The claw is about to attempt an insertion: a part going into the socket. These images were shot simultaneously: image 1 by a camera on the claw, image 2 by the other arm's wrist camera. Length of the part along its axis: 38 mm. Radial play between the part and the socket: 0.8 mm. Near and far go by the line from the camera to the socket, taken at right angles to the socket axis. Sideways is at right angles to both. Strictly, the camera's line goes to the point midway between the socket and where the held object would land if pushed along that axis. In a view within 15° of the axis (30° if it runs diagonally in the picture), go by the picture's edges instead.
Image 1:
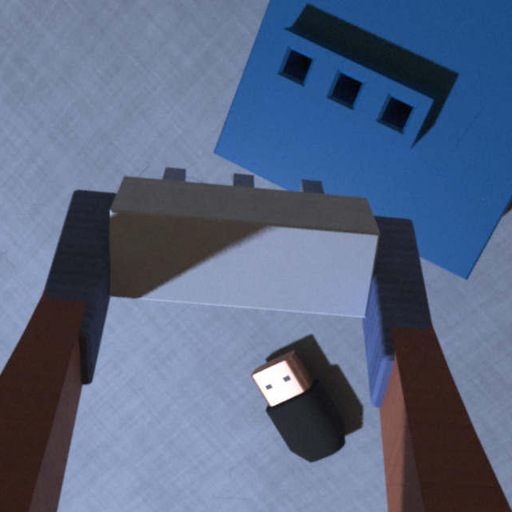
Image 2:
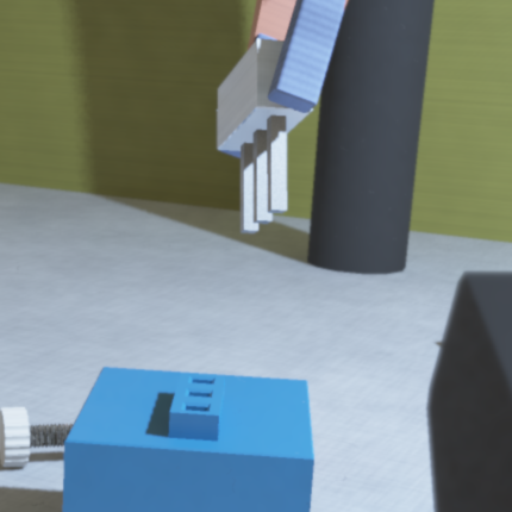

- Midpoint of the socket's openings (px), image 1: (346, 89)
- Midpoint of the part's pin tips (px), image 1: (242, 183)
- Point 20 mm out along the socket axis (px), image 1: (320, 103)
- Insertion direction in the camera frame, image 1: [0.34, -0.35, 0.88]
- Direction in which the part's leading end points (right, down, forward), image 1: [-0.01, -0.43, 0.90]
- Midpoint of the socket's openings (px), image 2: (199, 392)
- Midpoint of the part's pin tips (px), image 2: (262, 221)
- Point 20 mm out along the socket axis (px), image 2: (203, 314)
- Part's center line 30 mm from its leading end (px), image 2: (262, 98)
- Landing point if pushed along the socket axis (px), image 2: (250, 399)
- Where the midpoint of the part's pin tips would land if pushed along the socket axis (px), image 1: (312, 139)

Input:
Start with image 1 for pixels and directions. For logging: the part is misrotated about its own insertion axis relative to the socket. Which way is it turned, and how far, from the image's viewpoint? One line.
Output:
counterclockwise 16 degrees

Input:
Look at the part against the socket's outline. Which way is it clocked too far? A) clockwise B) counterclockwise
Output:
B

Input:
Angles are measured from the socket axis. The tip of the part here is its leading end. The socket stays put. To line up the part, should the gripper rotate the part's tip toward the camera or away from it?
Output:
Rotate the tip 15° toward the camera.

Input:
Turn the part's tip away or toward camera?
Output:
toward

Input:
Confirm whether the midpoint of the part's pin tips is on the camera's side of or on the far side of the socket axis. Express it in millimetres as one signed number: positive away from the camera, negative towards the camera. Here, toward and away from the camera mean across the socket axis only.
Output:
12.0

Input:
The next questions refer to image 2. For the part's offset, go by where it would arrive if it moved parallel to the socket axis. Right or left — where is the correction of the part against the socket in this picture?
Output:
Left

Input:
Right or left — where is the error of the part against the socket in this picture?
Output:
Right
